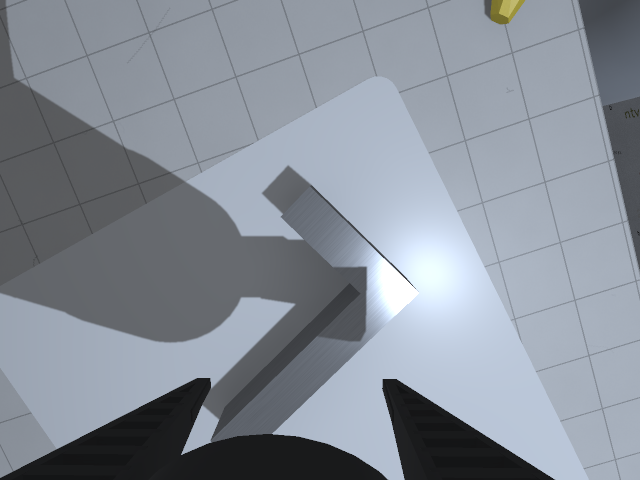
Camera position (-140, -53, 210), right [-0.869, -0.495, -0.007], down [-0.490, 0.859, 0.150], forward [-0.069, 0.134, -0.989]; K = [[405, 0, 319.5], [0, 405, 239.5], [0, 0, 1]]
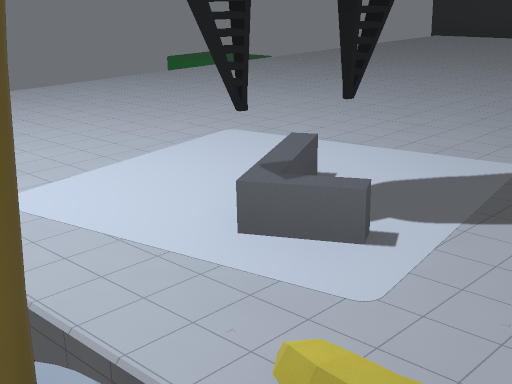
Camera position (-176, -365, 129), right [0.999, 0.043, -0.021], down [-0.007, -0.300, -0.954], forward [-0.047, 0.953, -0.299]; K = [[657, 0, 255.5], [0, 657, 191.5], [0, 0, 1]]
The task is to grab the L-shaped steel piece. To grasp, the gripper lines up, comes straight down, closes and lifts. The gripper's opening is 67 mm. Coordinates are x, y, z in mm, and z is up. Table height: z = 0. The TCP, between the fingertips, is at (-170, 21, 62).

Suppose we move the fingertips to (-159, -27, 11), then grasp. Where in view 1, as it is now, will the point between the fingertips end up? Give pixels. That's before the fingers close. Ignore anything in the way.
(330, 244)

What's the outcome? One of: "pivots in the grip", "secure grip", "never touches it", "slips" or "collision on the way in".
pivots in the grip

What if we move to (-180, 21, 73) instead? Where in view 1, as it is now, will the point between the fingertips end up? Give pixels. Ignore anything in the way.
(317, 410)

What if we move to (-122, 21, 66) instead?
(182, 329)
